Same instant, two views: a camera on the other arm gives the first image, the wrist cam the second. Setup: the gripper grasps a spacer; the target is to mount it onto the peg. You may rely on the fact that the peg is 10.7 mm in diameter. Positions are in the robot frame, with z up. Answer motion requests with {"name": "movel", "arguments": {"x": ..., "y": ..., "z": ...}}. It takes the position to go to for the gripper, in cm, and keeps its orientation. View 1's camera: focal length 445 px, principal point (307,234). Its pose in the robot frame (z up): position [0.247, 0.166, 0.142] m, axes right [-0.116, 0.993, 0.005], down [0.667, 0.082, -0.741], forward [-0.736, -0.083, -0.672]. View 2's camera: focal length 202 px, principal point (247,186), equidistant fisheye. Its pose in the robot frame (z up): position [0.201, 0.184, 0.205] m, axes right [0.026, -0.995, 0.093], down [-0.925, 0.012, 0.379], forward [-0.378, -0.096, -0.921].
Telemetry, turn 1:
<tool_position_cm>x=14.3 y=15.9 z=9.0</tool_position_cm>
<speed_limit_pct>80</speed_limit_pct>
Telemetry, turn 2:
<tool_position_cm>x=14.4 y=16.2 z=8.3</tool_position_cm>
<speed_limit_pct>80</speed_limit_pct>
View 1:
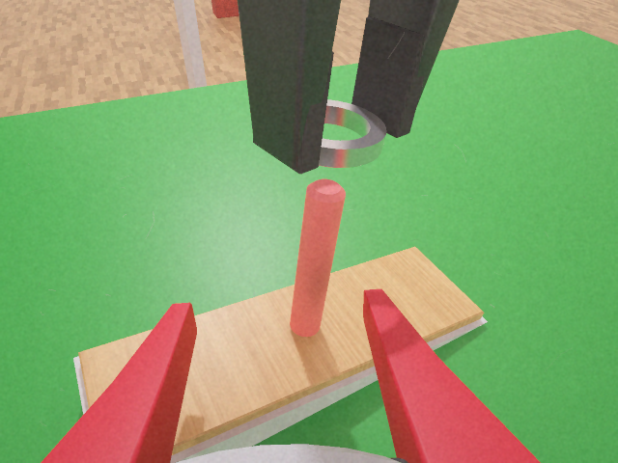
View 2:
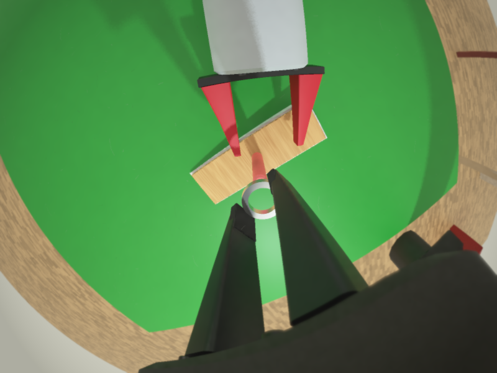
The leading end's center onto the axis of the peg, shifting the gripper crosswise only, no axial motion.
{"name": "movel", "arguments": {"x": 15.1, "y": 16.3, "z": 8.3}}

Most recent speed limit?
80%

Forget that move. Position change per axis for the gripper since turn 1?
x=0.1 y=0.3 z=-0.7
